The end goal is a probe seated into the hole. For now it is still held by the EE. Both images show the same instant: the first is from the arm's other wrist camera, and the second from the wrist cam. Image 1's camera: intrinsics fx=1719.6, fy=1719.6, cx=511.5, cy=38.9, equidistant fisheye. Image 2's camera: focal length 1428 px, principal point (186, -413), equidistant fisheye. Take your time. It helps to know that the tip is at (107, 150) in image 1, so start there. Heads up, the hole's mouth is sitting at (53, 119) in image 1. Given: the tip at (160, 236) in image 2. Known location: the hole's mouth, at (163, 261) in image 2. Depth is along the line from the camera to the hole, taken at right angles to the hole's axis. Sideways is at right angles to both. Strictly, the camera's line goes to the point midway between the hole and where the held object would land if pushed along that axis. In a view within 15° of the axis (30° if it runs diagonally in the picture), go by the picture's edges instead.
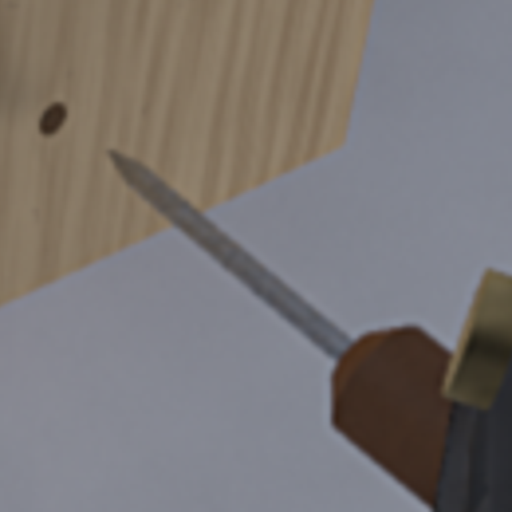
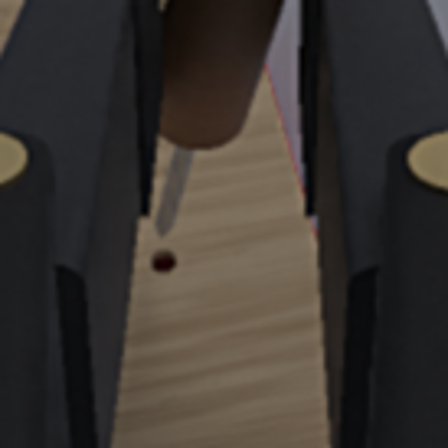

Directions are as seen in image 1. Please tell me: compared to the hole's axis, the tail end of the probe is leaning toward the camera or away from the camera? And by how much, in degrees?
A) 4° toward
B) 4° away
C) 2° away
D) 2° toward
B
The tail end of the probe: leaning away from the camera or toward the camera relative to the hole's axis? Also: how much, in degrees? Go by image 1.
Away, 4°
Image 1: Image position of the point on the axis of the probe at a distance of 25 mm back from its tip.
(375, 376)
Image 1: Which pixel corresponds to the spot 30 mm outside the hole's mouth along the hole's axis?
(393, 324)
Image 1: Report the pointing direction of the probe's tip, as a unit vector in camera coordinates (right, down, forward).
[-0.76, -0.53, 0.37]
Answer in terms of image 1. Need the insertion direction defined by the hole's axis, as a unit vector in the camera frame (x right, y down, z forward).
[-0.82, -0.39, 0.42]
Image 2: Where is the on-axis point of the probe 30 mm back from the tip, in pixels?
(204, 74)
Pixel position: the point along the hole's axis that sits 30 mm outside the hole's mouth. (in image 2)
(146, 111)
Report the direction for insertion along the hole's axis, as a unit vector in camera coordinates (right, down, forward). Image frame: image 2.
[0.03, 0.78, 0.63]
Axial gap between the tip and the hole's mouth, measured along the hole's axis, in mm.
5.1 mm
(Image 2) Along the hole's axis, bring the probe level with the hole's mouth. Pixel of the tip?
(163, 258)
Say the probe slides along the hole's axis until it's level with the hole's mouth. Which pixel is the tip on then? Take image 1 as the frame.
(56, 118)
